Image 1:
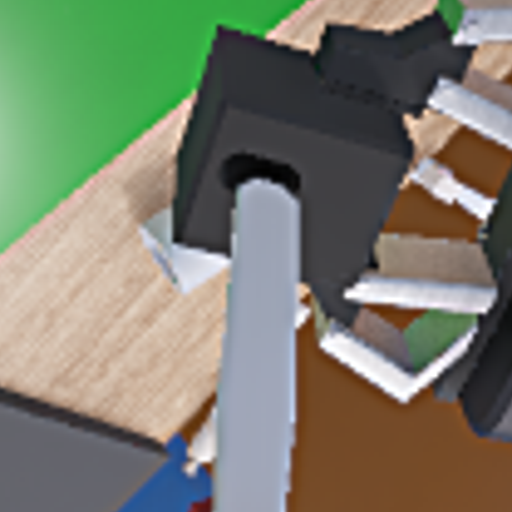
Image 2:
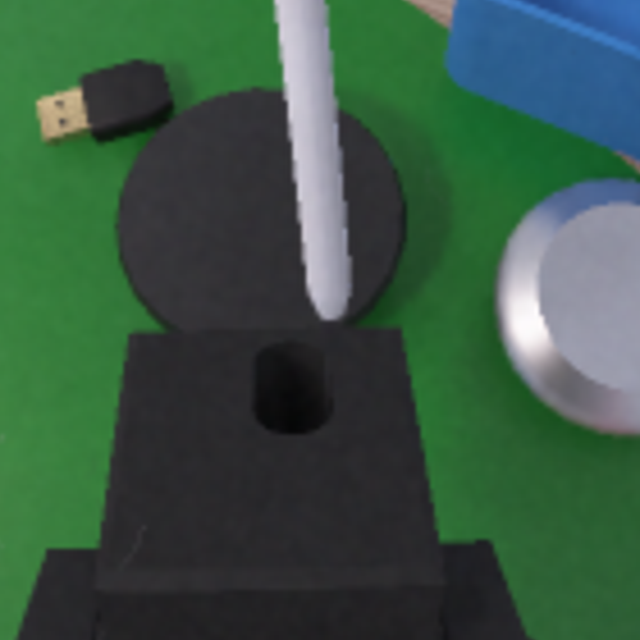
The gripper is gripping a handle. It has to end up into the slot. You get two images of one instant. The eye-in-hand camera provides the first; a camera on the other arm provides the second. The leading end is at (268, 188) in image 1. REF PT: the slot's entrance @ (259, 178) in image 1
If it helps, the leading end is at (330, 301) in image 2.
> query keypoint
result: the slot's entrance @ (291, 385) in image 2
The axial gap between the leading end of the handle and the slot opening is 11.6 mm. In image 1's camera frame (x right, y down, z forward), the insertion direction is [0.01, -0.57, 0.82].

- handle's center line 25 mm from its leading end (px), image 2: (308, 85)
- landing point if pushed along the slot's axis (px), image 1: (264, 159)
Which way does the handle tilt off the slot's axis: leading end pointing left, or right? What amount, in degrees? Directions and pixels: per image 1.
right, 5 degrees
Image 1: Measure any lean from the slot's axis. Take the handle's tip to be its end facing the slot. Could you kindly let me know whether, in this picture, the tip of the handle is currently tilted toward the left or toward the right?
The tip is tilted toward the right.
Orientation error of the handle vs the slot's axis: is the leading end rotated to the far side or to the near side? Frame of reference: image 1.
near side
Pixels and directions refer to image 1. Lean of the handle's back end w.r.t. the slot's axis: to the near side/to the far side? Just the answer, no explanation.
far side
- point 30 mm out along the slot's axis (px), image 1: (268, 261)
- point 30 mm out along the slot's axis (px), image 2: (290, 154)
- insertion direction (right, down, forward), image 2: [0.04, 0.79, 0.61]
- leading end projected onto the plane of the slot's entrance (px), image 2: (327, 382)
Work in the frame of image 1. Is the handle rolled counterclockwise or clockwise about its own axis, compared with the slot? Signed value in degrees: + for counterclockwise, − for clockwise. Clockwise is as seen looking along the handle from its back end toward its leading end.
0
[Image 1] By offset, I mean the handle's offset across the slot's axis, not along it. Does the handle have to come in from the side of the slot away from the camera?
No
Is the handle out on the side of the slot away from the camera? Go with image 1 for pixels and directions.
No
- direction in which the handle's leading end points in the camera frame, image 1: [0.09, -0.62, 0.78]
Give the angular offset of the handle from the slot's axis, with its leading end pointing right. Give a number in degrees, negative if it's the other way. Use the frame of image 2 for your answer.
6
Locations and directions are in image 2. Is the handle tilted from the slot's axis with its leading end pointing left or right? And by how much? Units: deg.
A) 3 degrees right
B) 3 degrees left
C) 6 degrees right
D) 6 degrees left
C
